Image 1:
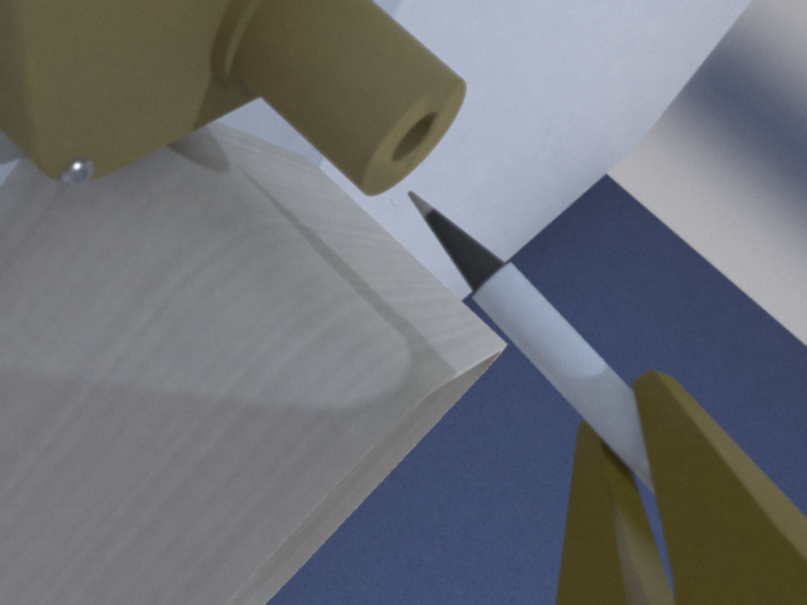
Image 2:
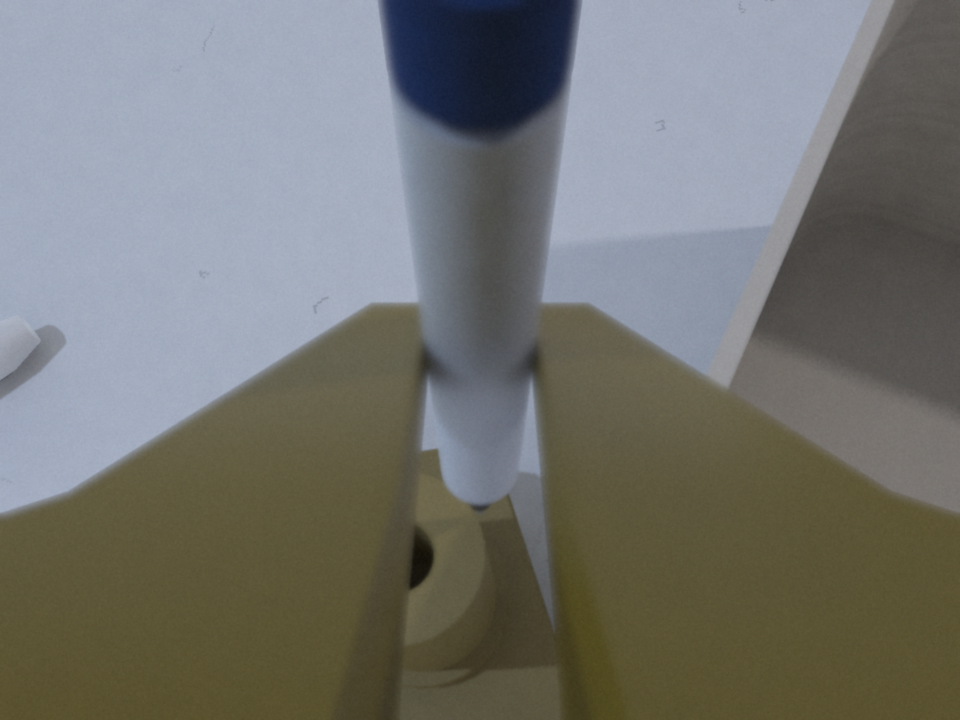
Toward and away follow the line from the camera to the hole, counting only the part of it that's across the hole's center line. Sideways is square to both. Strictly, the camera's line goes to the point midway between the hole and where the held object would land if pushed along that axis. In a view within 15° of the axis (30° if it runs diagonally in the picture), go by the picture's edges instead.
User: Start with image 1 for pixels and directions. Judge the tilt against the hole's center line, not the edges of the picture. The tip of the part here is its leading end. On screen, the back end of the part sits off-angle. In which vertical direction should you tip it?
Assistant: Up

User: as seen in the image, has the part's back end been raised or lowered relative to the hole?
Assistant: it's been lowered.

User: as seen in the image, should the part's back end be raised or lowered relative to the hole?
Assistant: it should be raised.

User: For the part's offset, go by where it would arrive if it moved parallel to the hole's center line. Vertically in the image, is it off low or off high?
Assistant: Low

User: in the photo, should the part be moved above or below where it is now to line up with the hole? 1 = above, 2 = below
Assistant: 1

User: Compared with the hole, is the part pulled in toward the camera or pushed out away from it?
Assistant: Pushed out
